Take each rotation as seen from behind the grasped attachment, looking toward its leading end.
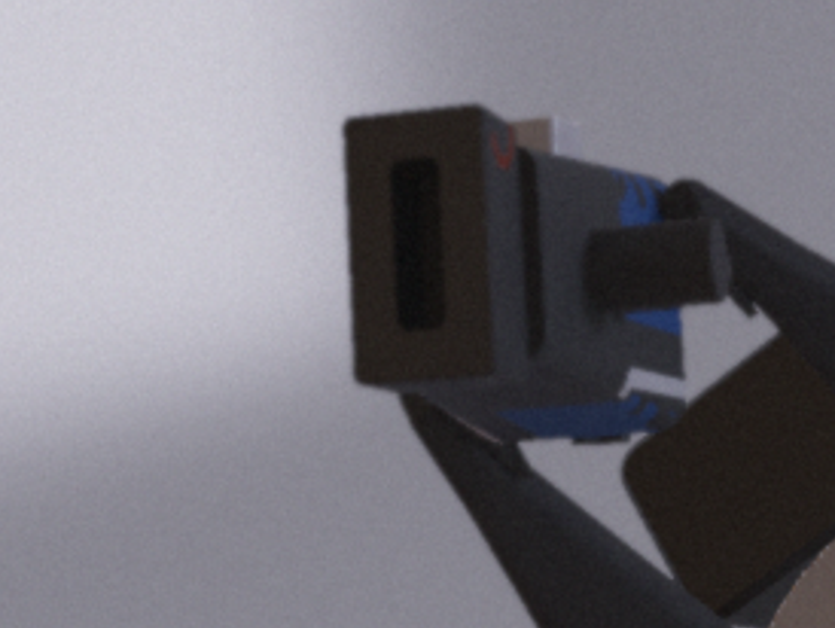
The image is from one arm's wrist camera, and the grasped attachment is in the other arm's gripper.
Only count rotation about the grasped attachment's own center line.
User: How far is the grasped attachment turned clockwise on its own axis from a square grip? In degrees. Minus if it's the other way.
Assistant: -31
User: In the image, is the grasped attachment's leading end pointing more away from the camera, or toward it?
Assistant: toward
